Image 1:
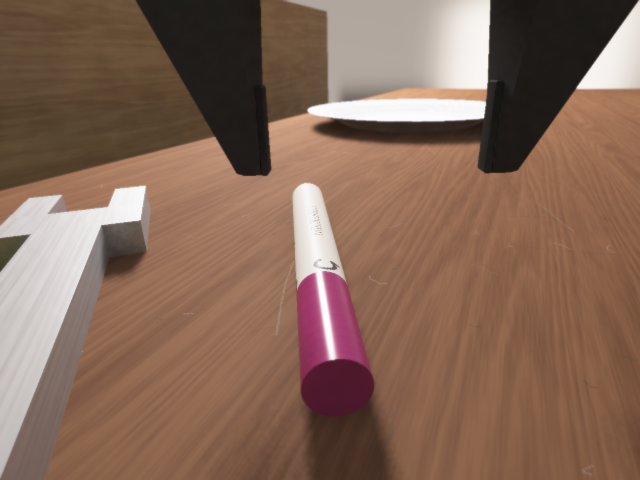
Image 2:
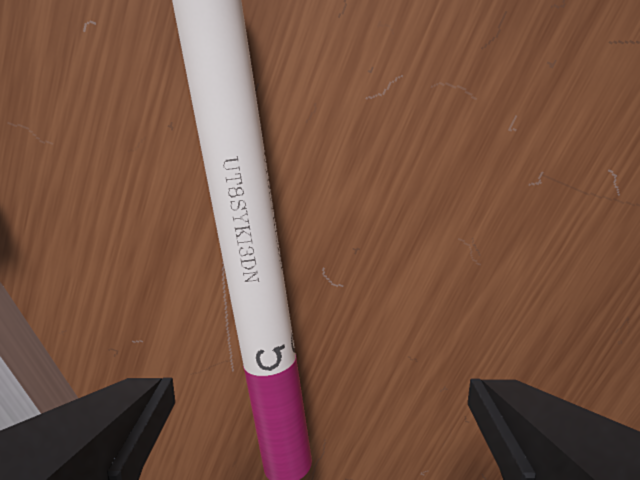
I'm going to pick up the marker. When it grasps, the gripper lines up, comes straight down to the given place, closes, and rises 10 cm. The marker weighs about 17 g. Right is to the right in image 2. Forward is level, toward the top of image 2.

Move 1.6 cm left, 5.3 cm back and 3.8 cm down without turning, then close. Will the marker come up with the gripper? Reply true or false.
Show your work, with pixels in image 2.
Open fingertips: (180, 450) and (367, 450)
Their height above the table: 0.4 cm
Way in: clear.
The fingers overlap it by 1.2 cm from their tips.
Width at the pads: 1.5 cm
Once gripped, the pads press on it head-on.
Weight: about 17 g
Center of mass: (254, 270), 6.8 cm horizontally from the middle of where it's gripped
The pads can hold that.
Answer: true

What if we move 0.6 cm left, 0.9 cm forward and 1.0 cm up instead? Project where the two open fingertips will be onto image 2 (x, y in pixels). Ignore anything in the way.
(121, 385) and (459, 386)

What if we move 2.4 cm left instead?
(63, 389) and (356, 390)

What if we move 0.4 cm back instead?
(176, 406) and (465, 407)
